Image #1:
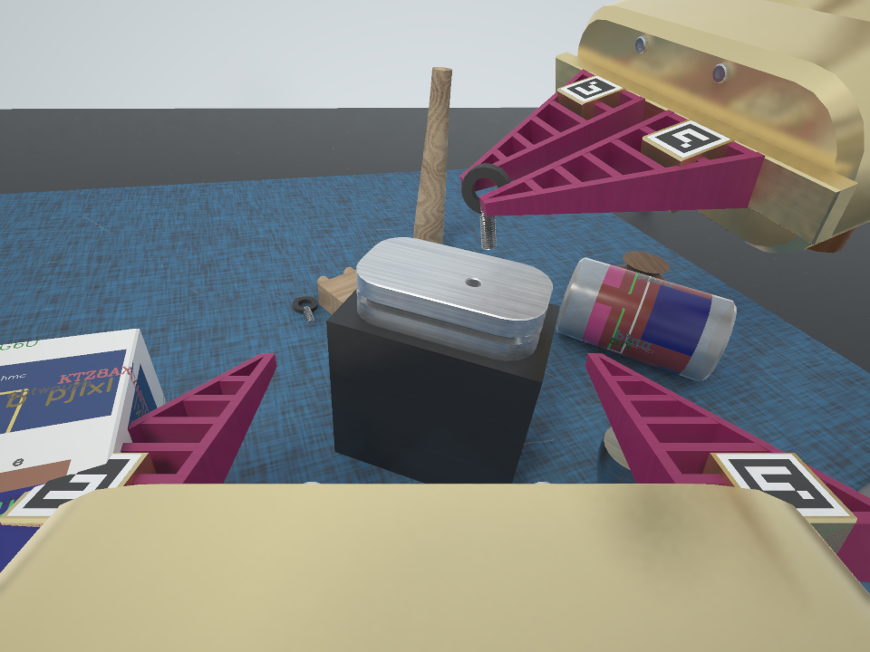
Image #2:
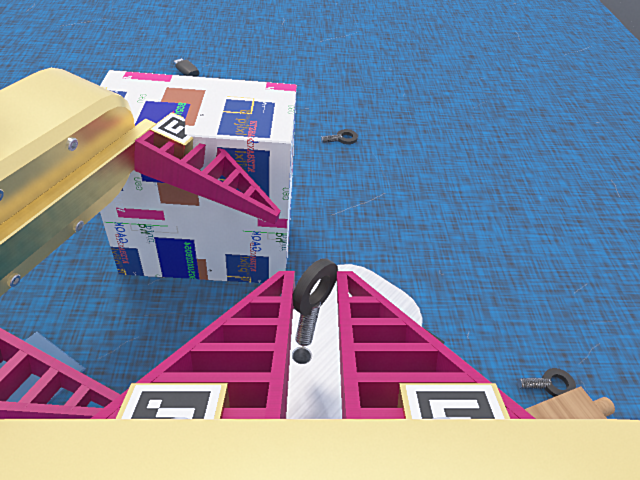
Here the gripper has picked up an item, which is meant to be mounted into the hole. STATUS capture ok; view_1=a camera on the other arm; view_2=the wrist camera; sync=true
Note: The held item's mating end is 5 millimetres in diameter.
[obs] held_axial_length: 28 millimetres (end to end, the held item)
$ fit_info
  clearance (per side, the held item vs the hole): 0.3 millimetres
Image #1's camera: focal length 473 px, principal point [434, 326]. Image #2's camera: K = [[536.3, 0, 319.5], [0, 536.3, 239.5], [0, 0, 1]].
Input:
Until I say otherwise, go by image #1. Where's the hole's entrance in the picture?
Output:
[473, 282]
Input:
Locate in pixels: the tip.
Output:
[489, 246]
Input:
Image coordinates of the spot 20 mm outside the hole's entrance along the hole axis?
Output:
[481, 230]
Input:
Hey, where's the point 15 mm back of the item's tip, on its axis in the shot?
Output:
[486, 204]
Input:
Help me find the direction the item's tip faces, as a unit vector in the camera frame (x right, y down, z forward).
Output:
[0.11, 0.82, 0.57]
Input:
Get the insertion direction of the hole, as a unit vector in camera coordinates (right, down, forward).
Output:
[-0.08, 0.80, 0.60]
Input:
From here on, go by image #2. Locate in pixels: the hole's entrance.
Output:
[301, 355]
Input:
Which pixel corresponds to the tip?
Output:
[303, 340]
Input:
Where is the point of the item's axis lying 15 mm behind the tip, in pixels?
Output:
[312, 300]
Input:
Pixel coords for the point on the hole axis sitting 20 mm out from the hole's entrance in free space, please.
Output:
[305, 315]
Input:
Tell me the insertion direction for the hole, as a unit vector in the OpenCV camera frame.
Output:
[-0.07, 0.70, 0.71]
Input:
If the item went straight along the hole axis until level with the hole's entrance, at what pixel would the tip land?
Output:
[301, 366]
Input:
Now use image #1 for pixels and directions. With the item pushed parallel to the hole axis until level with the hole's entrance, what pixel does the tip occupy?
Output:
[483, 281]
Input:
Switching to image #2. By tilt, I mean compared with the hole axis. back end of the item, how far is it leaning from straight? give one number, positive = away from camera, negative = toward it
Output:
+10°
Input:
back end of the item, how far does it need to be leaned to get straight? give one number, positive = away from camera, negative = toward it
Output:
-10°
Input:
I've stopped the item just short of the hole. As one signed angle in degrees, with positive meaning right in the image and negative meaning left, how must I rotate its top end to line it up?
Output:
-5°
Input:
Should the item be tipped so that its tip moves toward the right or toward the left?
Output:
Its tip should move toward the right.
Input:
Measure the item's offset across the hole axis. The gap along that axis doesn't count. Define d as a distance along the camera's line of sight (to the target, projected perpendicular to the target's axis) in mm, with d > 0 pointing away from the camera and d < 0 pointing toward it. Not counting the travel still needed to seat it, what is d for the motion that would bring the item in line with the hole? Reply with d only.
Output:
4
